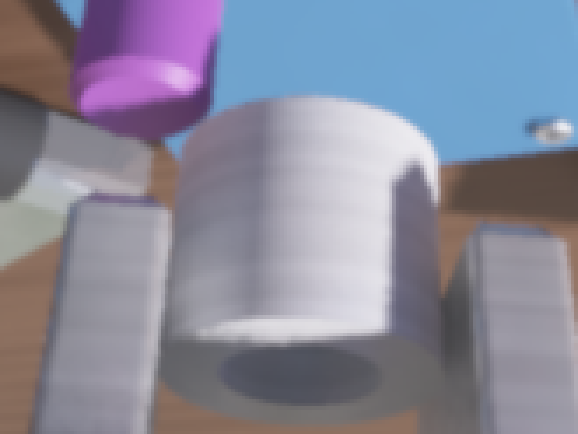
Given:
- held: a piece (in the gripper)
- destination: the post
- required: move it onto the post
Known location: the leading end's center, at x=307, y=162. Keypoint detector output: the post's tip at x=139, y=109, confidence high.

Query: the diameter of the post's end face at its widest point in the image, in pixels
118
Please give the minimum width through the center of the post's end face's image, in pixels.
62
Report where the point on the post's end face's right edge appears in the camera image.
x=198, y=113
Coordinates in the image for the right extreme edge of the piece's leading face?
x=433, y=171
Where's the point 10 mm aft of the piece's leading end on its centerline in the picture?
x=303, y=284
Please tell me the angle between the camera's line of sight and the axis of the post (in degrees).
59
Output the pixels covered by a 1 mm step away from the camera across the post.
7.0
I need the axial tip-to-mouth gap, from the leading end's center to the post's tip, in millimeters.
1.2
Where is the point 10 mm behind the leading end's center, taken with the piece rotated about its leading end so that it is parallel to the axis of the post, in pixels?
x=303, y=284
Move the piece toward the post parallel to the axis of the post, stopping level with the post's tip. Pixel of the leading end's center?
x=308, y=148
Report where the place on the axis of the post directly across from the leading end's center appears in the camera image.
x=137, y=122
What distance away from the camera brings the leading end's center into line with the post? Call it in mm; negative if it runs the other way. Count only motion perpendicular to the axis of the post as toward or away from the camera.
-3.9
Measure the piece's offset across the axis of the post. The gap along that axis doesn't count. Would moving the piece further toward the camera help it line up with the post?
Yes
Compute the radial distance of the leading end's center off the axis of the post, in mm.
13.8
